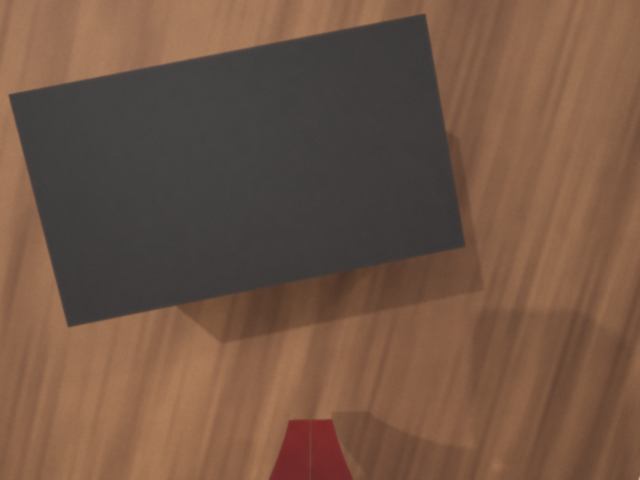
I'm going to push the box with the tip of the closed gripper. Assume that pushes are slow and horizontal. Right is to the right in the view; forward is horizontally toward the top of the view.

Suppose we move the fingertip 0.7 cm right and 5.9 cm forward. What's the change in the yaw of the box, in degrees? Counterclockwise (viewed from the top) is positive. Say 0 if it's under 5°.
23
